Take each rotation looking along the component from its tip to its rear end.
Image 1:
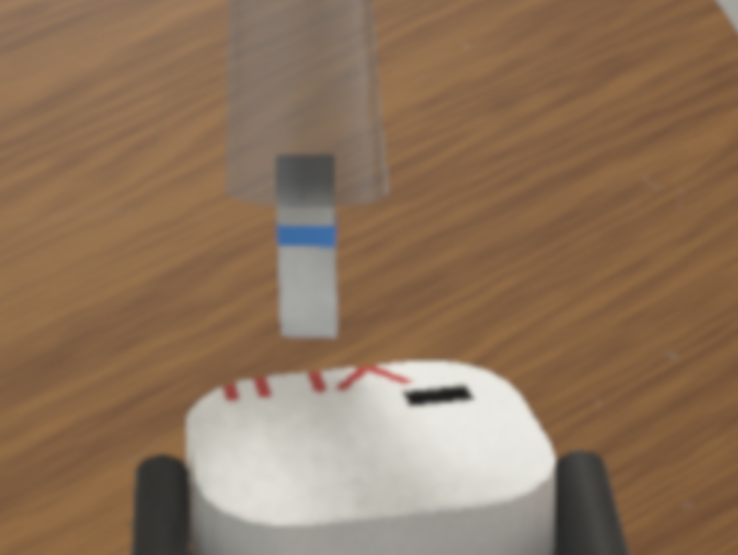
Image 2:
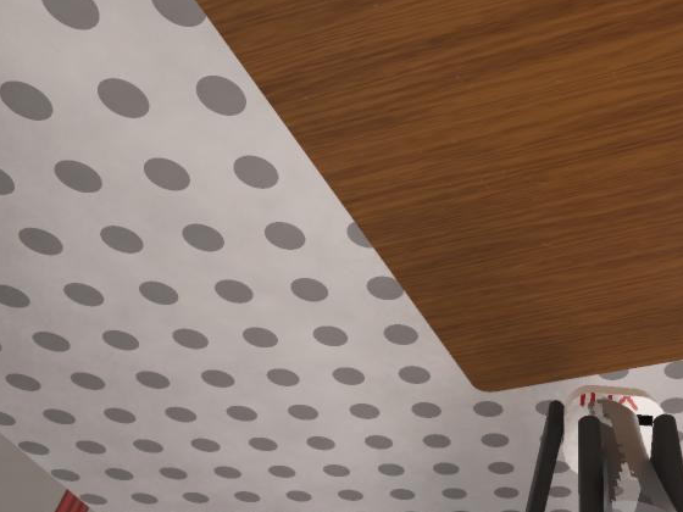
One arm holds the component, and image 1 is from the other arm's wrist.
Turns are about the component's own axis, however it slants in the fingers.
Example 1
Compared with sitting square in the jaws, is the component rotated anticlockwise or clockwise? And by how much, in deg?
20.9 degrees anticlockwise

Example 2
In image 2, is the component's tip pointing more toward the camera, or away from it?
away
